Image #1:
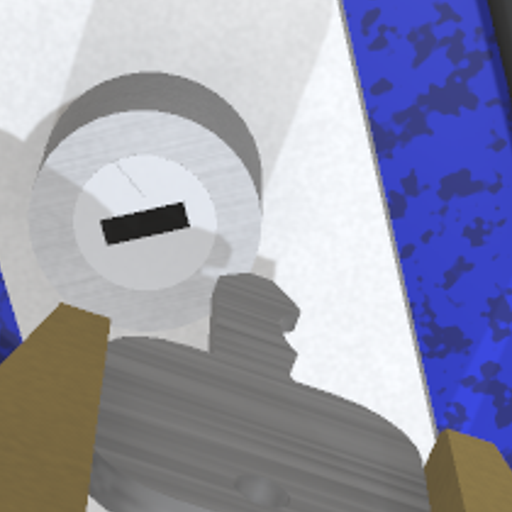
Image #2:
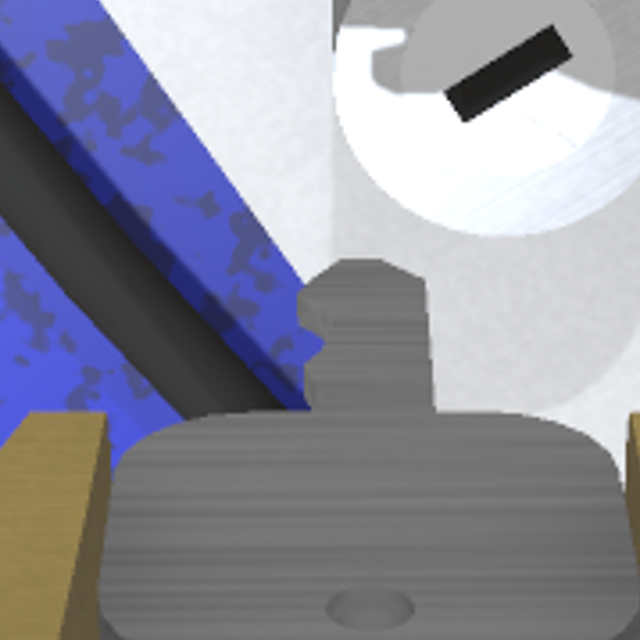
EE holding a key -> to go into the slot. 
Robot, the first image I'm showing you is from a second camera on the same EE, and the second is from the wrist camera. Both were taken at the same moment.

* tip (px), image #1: (257, 286)
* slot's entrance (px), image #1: (145, 223)
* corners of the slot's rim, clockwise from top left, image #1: (99, 220), (183, 201), (190, 227), (106, 245)
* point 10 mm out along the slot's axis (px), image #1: (138, 262)
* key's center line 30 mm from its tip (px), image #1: (255, 442)
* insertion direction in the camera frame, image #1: [0.01, -0.42, 0.91]
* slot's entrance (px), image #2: (507, 74)
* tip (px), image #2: (360, 273)
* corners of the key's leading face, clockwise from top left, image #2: (340, 258), (379, 258), (379, 288), (340, 288)
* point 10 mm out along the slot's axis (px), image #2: (517, 133)
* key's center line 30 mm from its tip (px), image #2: (367, 528)
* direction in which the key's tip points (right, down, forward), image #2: [-0.01, -0.46, 0.89]
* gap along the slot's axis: 19 mm
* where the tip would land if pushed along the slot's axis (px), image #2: (356, 148)
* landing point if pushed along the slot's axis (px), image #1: (258, 210)

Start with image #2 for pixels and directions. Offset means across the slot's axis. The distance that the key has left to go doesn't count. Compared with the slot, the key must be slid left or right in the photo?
Right

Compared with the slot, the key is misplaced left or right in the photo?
Left

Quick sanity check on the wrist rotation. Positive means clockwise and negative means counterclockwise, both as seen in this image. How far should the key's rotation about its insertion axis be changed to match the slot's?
-33.2°

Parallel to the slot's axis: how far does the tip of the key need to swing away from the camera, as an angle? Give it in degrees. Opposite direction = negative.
0.0

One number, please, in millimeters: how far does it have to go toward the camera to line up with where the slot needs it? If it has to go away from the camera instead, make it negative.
+4 mm
